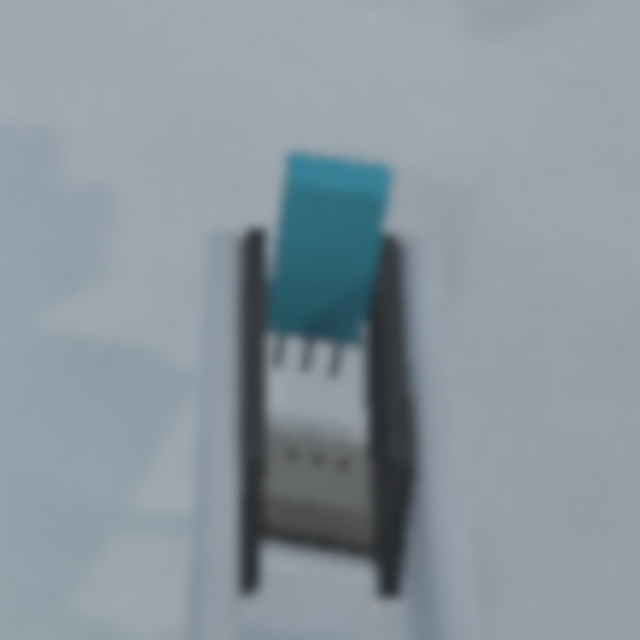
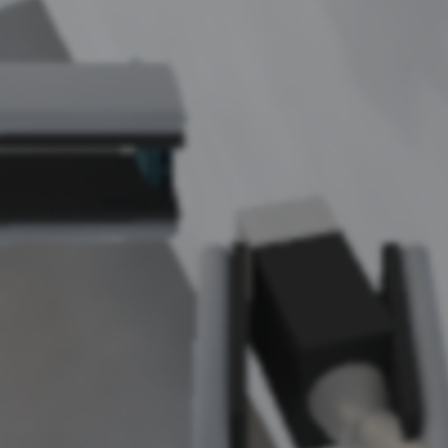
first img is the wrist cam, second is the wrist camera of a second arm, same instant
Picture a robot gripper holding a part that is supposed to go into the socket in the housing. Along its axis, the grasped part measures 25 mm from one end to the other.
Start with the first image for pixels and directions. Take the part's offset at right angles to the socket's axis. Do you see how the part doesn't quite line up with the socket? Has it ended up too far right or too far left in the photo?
It's ended up too far left.

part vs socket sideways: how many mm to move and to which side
2.9 mm, right

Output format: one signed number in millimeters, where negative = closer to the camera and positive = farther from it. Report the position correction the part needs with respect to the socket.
7.6

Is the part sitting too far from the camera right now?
No

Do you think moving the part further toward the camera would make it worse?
Yes
